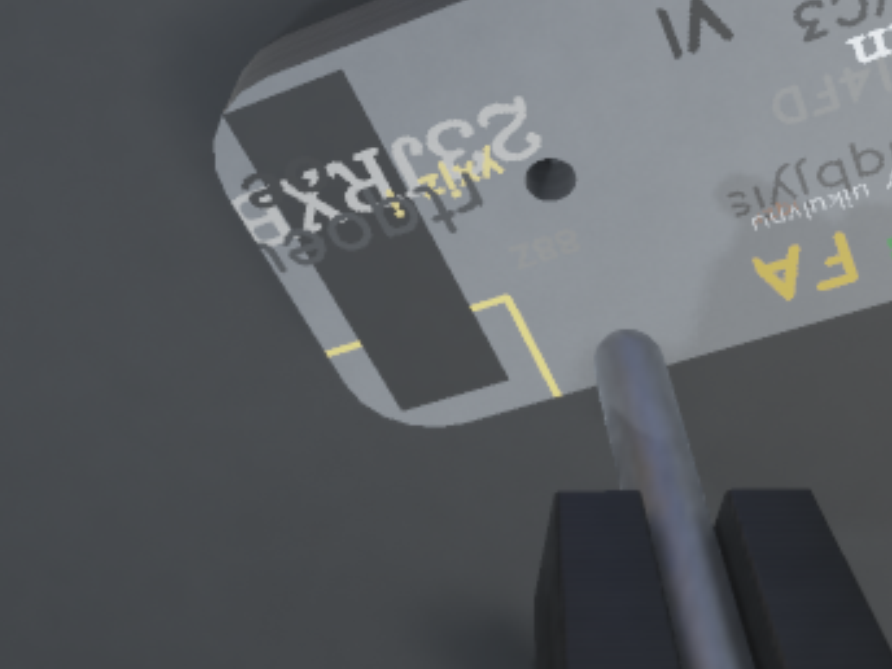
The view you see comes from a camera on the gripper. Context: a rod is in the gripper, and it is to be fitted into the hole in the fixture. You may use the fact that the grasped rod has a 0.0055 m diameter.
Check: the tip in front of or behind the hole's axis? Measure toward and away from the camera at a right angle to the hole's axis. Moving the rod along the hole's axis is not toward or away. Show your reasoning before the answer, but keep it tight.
Tip at (622, 338), hole at (550, 179)
Gap along the axis ≈ 34.2 mm
Pushed straight in, it lands at (588, 123)
Its miss has a component of 52.0 px toward the viewer
Scale that way ≈ 7.77 px/mm
Offset = 52.0 / 7.77 = 6.7 mm
=> In front

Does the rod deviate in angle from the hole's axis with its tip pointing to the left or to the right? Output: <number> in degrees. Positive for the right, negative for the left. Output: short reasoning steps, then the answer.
Tip at (622, 338)
20 mm back along its center line: (683, 577)
If it were straight, that would be at (656, 552)
The difference has a component of 25.5 px to the right
At about 15.91 px/mm, that's 25.5 / 15.91 = 1.6 mm
Its rear end leans asin(1.6 / 20) = 5° that way, so its tip points to the left
=> -5

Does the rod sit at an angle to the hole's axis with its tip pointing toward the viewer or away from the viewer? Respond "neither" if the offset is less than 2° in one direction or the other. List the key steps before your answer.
If it were straight, the rod would be seen about 42° from end-on
It's seen about 50° from end-on
Its rear end leans 50 - 42 = 8° away from the viewer, so its tip points toward the viewer
=> Toward

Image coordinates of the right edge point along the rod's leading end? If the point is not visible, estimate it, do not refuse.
(637, 336)

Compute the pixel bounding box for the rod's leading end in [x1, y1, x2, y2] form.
[606, 327, 637, 348]

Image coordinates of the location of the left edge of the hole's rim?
(525, 182)

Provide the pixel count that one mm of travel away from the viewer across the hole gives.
7.6

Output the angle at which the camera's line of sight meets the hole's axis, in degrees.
33
